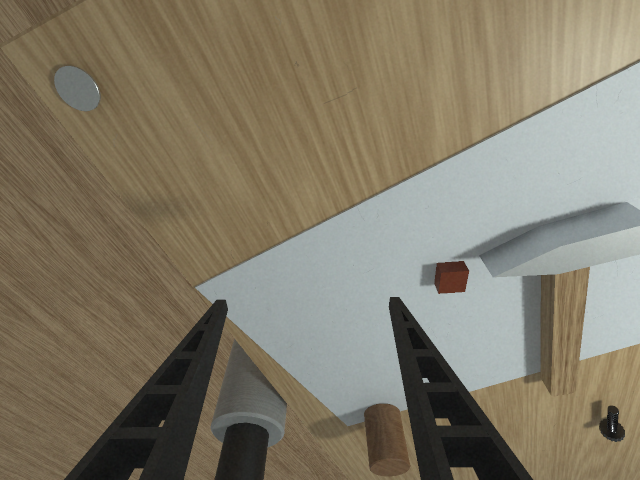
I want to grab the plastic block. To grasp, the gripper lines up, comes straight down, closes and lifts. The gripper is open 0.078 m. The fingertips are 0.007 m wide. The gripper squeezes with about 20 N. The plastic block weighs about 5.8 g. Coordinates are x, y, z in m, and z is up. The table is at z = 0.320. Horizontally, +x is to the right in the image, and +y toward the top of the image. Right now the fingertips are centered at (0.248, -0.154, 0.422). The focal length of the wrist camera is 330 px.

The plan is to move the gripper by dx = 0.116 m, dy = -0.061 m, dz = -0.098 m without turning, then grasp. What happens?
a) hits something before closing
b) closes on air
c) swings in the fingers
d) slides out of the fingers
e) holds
e

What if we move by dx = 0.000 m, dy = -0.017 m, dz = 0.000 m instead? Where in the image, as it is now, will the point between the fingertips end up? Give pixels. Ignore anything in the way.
(308, 327)

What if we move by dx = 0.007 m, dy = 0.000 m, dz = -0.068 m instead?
(322, 226)

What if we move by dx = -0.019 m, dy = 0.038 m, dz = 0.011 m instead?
(254, 253)

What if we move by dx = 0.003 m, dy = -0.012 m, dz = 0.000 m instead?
(314, 320)

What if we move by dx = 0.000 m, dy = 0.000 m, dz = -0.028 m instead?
(309, 266)

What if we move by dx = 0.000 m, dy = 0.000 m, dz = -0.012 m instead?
(308, 285)

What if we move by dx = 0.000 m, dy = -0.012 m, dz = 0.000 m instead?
(308, 320)

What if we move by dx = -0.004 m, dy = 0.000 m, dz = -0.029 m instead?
(302, 264)
